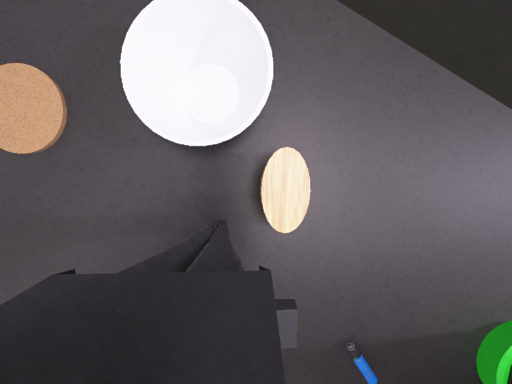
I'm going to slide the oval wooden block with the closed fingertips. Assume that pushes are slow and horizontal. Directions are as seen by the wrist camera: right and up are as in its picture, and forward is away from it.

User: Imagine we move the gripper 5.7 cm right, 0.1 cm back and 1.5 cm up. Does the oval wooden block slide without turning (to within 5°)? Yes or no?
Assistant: No
